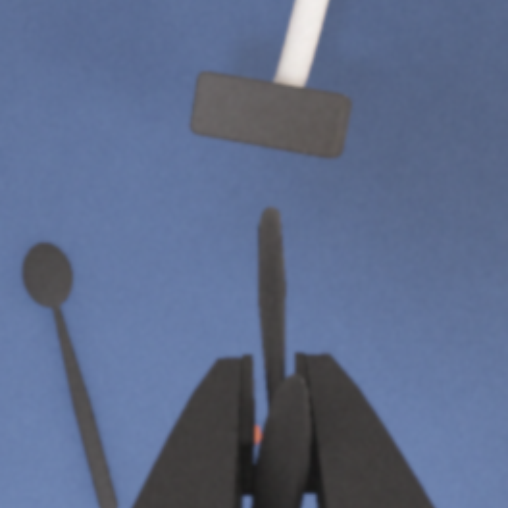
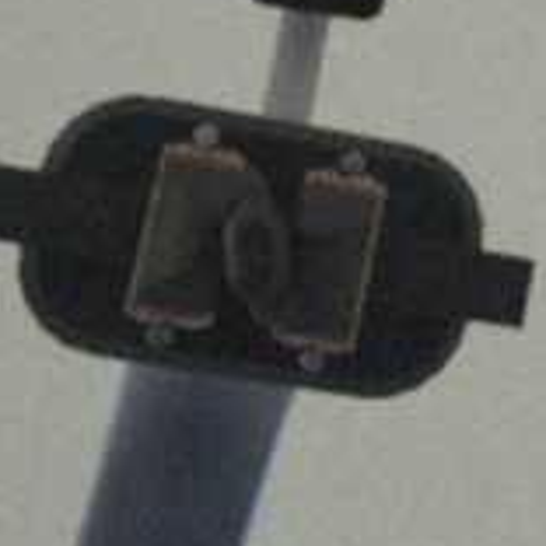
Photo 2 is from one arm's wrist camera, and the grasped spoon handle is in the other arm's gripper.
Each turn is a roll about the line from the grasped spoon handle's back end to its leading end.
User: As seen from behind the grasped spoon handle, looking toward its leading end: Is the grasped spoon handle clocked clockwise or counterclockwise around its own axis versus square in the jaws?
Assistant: Clockwise
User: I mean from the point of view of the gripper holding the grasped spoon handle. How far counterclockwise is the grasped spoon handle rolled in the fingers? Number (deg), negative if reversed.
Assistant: -17.3
